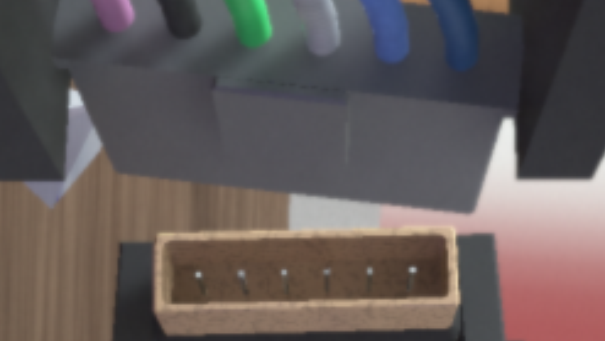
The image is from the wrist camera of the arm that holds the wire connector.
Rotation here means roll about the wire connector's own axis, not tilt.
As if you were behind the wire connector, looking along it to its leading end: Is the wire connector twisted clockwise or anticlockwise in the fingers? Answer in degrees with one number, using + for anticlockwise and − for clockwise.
-7

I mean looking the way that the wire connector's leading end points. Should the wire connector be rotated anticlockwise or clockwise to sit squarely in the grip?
anticlockwise

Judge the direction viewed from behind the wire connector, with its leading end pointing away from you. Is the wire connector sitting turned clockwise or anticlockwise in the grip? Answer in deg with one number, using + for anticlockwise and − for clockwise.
-7
